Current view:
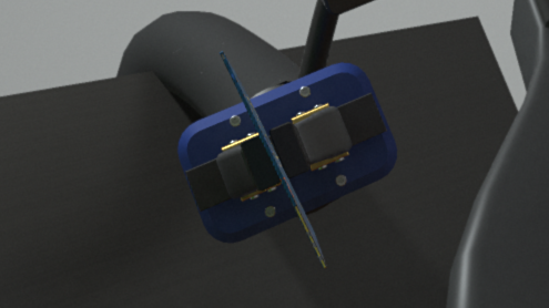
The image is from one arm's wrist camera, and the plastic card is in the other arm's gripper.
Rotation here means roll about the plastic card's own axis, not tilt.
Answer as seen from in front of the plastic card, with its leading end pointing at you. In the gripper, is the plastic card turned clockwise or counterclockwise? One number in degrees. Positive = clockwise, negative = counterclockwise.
-4
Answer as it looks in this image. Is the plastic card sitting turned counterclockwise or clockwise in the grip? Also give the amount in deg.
Counterclockwise, 4 degrees
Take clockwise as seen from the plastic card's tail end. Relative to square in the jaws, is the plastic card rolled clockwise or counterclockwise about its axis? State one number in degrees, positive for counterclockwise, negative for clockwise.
-4
